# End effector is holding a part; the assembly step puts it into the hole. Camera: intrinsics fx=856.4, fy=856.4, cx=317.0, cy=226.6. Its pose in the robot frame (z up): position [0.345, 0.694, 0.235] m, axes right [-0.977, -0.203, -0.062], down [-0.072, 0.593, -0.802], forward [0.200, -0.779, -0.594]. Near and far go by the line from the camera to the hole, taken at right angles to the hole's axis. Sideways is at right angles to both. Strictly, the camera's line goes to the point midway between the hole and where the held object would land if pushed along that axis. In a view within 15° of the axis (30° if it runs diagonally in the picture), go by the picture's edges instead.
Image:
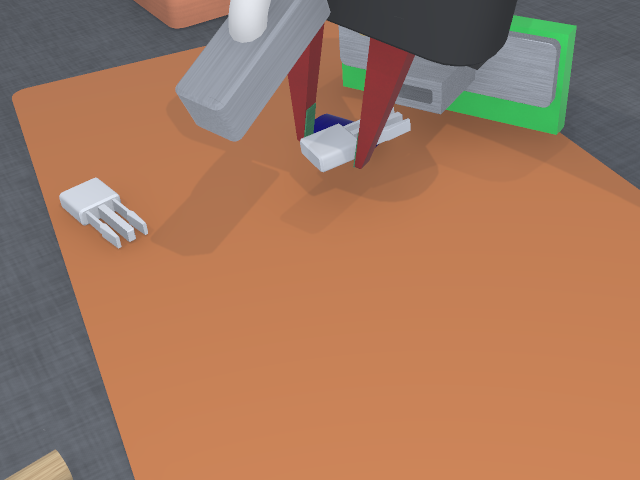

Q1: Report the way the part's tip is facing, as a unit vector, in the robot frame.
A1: [-0.76, -0.64, 0.08]
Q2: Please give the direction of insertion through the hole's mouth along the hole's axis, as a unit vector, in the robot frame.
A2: [-0.34, -0.94, 0.00]
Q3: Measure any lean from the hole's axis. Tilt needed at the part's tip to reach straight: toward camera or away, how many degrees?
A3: Away, 24°
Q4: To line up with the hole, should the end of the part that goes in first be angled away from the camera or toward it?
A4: away
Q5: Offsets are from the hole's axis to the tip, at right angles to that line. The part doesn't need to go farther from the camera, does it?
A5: No, it doesn't.
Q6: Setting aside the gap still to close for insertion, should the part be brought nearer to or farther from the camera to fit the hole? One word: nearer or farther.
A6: nearer
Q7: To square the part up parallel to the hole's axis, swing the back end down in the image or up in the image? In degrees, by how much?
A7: down, 19°
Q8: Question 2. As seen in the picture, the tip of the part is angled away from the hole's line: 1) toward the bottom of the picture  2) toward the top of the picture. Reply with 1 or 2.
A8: 1
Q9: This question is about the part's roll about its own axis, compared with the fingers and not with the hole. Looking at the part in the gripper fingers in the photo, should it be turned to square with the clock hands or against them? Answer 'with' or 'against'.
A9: with
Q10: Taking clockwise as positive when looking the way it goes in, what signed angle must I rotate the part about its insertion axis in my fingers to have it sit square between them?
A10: 14°
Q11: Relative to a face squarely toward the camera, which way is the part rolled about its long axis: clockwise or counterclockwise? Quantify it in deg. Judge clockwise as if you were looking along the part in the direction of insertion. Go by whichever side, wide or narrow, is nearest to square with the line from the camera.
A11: clockwise, 36°
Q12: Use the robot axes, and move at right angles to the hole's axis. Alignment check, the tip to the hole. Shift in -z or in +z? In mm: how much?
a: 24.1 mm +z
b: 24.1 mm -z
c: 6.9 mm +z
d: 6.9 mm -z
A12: c
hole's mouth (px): x=414, y=93
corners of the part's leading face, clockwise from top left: x=392, y=106, x=409, y=119, x=410, y=130, x=392, y=117
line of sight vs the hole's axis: 38°
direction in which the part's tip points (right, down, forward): [0.87, -0.39, 0.30]
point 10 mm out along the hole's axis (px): x=405, y=102
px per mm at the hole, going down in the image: 2.0
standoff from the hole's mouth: 13.8 mm
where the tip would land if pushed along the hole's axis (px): x=414, y=105
